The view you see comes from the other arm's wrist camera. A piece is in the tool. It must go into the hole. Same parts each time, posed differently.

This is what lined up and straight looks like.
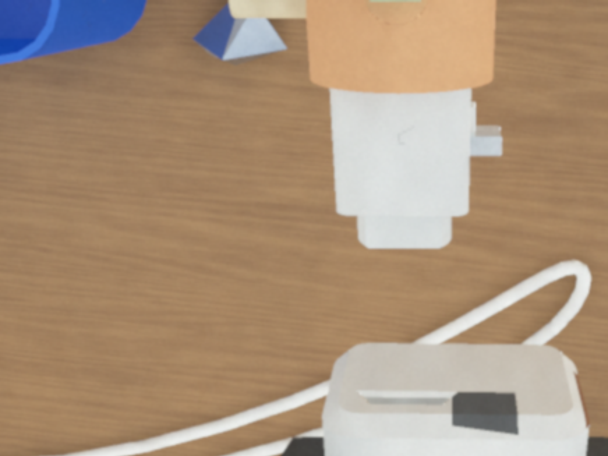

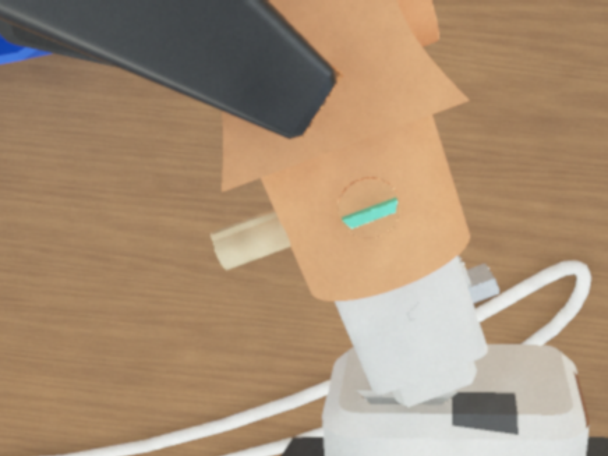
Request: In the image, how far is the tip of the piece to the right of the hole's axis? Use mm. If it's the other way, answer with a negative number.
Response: 4.1
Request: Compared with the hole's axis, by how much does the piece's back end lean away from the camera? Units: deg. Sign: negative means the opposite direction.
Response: -2
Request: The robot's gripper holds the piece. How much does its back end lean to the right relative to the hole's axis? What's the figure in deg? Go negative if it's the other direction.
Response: -17
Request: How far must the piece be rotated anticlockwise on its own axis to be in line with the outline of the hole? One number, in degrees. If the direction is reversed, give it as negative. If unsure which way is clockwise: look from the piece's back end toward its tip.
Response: -12
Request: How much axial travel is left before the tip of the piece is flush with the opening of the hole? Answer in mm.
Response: 2.4 mm

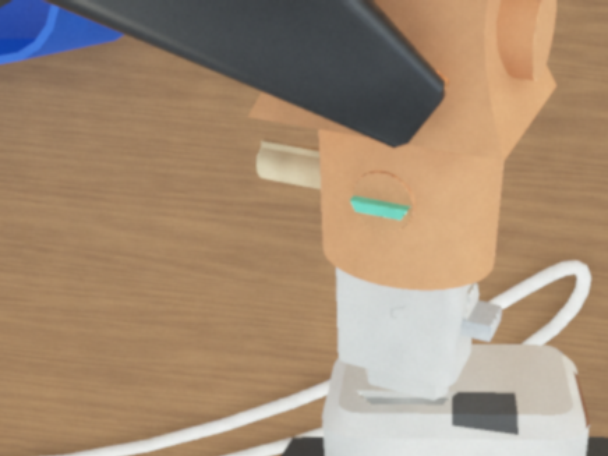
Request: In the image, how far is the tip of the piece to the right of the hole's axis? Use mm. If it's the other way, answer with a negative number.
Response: -0.3
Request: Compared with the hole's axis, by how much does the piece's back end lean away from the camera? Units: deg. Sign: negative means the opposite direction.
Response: -6
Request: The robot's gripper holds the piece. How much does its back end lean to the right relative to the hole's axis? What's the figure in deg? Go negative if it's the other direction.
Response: 2
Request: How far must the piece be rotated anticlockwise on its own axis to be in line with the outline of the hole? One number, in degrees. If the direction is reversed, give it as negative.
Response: 18
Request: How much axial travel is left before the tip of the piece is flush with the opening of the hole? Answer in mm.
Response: 3.6 mm

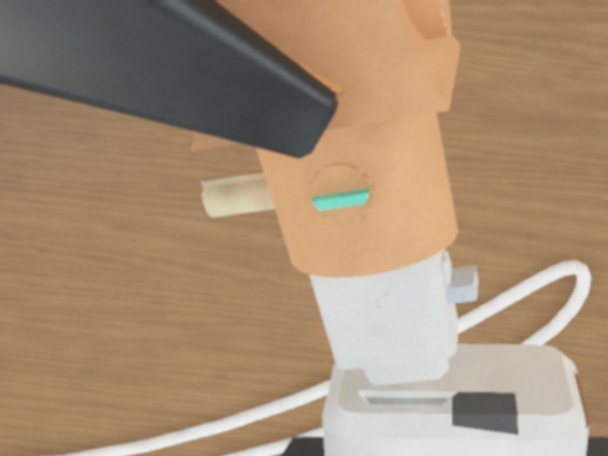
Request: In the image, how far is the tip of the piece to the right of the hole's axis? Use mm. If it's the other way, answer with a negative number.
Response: 0.1
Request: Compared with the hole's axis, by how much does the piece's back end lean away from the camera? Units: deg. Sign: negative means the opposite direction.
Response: -4
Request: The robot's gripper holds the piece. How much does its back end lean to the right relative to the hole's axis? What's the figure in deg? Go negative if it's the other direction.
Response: -11
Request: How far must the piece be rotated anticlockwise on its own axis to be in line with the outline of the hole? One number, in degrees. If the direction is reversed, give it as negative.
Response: 4
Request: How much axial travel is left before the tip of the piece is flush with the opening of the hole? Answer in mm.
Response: 4.1 mm

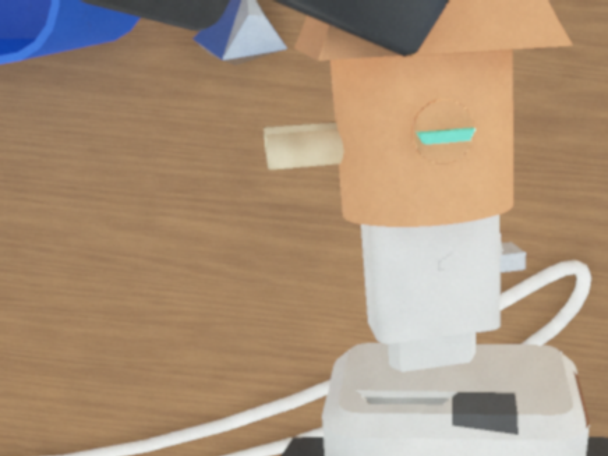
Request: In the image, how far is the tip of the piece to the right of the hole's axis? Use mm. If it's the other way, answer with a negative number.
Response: 3.6
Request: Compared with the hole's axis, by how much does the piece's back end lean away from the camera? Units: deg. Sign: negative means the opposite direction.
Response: 6
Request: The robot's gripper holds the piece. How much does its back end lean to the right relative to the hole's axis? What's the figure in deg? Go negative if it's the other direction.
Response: -2
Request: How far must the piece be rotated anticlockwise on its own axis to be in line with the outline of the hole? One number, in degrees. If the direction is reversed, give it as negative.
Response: -16
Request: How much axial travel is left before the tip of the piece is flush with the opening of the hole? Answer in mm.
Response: 7.4 mm

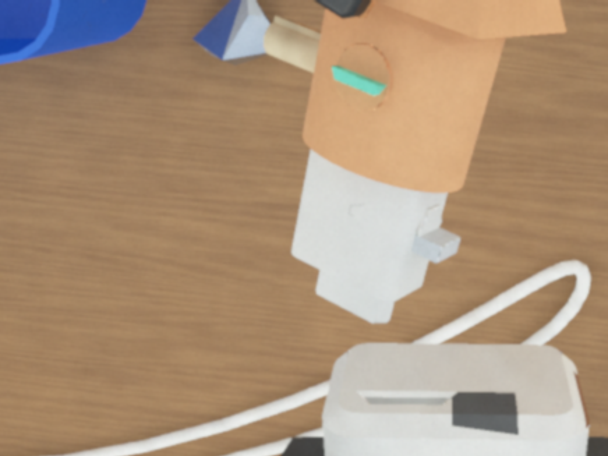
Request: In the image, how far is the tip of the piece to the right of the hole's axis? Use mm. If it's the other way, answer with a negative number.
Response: -7.0
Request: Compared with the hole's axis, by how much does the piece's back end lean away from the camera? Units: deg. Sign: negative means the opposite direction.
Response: -2
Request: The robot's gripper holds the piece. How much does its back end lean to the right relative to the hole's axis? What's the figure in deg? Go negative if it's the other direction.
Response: 14
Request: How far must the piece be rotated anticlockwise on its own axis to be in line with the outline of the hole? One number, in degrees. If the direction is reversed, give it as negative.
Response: 29
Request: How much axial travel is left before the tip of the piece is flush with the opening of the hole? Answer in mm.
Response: 13.3 mm

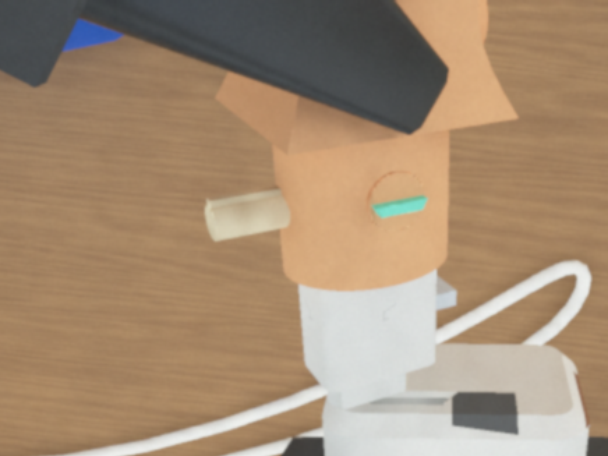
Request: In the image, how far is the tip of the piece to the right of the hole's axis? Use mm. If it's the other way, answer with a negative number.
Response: -4.4
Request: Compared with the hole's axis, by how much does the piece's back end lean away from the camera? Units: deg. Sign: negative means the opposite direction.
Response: -2
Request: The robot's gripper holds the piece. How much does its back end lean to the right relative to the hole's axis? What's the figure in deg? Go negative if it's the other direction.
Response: 0
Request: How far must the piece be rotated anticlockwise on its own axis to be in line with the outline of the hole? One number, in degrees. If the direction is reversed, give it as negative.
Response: -30
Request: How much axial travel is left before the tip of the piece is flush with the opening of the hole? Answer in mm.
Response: 1.7 mm

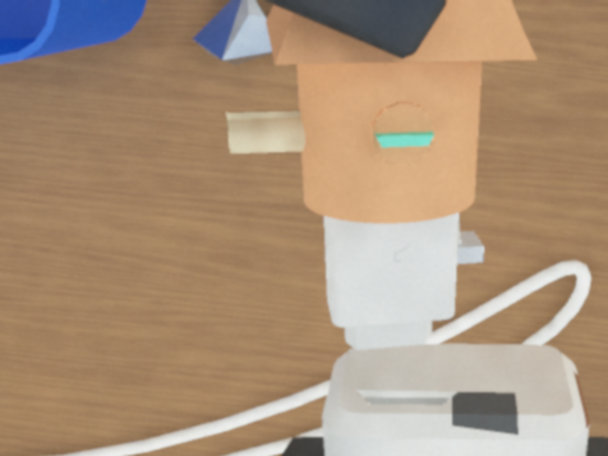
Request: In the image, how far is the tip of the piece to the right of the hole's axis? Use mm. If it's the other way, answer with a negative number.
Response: -2.0
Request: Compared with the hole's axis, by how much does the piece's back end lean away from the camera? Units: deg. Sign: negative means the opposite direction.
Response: -1
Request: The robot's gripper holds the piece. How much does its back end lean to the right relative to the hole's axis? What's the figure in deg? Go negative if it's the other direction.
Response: 1
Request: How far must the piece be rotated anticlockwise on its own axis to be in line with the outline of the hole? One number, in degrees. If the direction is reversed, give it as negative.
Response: -13
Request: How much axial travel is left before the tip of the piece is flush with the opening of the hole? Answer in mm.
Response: 8.1 mm
